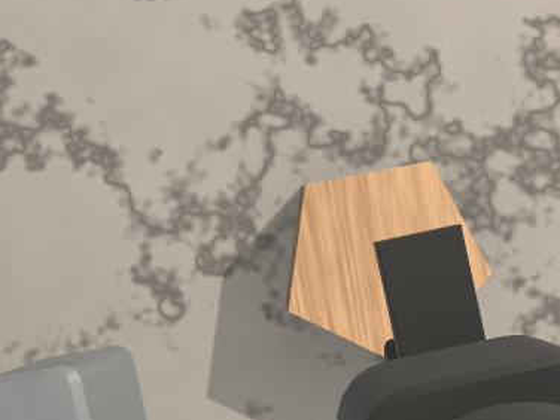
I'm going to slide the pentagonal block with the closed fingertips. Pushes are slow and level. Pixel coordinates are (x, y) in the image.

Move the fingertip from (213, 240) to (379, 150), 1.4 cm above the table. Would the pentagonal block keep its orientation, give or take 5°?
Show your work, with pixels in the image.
In the image, it goes mostly right.
The center of mass is at (379, 258).
The push's line passes above the center of mass.
Pushing right, above the center of mass, turns it clockwise.
Answer: No.
